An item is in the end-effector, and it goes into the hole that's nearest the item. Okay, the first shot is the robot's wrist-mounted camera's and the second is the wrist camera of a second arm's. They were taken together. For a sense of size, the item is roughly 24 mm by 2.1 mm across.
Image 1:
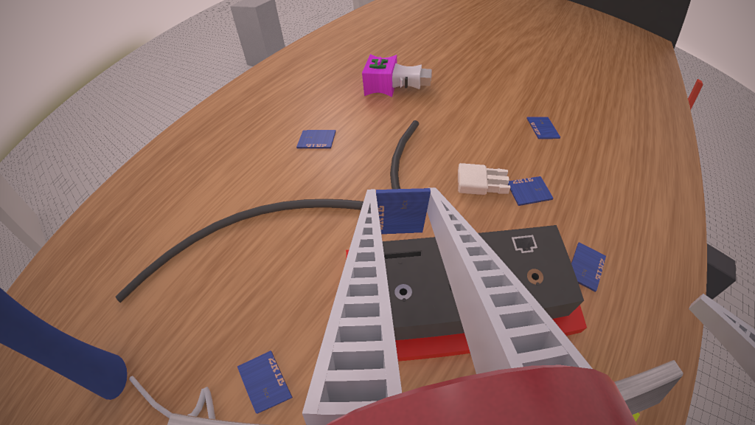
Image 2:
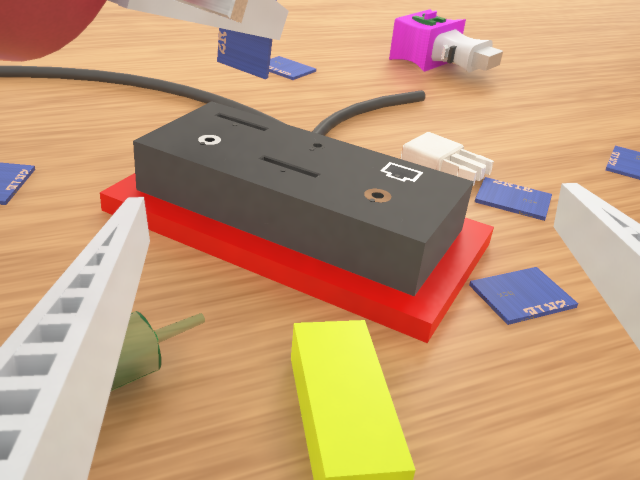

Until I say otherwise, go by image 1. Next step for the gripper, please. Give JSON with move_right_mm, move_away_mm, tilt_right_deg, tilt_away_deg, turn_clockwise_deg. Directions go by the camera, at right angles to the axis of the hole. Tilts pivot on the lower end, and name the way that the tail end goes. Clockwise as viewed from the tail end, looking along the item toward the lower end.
{"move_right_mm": 0.1, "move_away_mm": 0.2, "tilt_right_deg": -4, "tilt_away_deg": 0, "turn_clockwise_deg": 0}
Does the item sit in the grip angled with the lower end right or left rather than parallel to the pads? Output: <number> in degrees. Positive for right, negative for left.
0
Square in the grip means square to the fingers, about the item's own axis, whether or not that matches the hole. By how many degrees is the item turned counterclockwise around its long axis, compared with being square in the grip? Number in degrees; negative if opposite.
0
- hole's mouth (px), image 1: [399, 255]
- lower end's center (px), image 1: [399, 232]
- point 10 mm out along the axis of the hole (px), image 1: [399, 245]
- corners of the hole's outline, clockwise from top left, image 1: [377, 254], [421, 250], [421, 255], [377, 259]
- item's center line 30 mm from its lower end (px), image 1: [403, 193]
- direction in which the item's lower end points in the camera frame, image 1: [-0.01, 0.61, 0.79]
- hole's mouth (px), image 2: [241, 121]
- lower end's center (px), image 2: [242, 70]
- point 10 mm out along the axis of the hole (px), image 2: [241, 99]
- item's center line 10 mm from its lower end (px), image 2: [244, 46]
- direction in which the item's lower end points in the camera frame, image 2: [-0.14, 0.80, 0.58]
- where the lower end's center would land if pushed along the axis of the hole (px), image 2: [240, 121]
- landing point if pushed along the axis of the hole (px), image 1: [399, 255]
